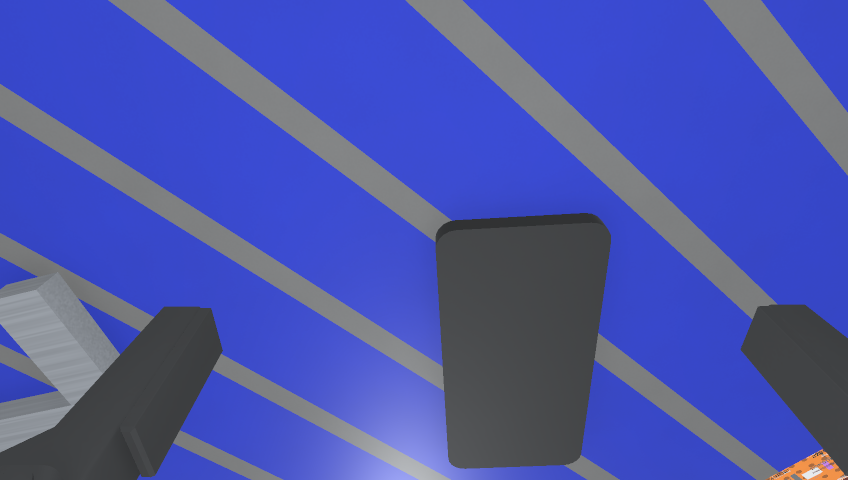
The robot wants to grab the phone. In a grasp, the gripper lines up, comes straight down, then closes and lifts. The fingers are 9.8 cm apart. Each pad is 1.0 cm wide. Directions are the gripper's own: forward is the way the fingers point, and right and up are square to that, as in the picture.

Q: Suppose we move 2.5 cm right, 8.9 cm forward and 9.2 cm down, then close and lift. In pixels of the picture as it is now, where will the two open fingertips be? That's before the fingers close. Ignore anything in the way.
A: [395, 363] and [618, 362]

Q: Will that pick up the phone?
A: Yes
